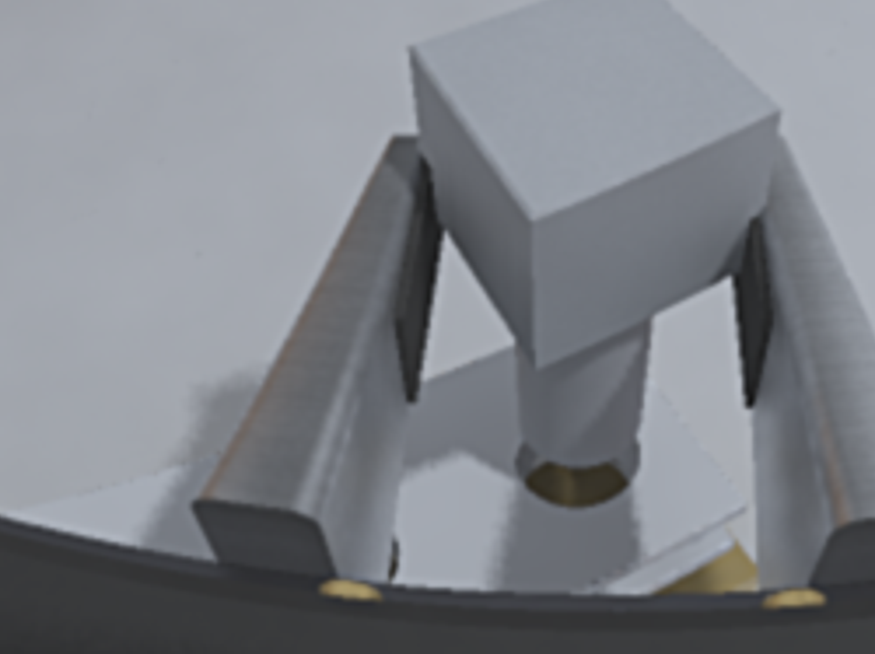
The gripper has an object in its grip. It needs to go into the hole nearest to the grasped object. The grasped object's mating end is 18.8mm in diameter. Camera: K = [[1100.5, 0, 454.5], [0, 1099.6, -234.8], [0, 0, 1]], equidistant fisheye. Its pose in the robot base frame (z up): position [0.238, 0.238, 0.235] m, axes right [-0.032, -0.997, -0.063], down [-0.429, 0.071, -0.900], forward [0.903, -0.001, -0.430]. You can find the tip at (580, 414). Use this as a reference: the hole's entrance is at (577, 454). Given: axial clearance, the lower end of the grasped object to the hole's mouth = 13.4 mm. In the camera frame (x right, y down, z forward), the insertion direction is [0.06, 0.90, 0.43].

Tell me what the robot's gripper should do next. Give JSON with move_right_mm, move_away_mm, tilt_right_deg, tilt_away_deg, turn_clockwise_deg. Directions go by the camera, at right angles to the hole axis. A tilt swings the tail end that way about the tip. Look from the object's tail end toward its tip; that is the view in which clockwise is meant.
{"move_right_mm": -0.1, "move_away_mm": 0.0, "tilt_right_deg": 0, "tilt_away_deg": 0, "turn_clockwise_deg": 0}
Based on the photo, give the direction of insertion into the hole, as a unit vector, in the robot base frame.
[0.00, 0.00, -1.00]
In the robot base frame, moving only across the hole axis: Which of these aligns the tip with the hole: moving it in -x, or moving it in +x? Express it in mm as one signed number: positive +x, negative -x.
0
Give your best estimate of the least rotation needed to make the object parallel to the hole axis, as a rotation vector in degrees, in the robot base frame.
[0, 0, 0]
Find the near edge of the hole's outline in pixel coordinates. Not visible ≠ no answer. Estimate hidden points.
(575, 508)
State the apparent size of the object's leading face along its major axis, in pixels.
124 px
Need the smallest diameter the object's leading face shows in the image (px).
100 px
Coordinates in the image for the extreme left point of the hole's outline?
(514, 453)
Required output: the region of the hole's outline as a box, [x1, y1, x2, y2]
[514, 404, 640, 508]
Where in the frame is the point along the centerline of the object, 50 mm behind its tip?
(586, 207)
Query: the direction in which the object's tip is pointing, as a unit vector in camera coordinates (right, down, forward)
[0.06, 0.90, 0.43]
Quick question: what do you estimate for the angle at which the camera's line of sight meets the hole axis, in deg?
28 deg
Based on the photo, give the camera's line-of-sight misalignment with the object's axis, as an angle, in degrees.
30 deg
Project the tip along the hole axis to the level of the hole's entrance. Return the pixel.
(578, 454)
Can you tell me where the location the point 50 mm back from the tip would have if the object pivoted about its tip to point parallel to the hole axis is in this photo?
(586, 207)
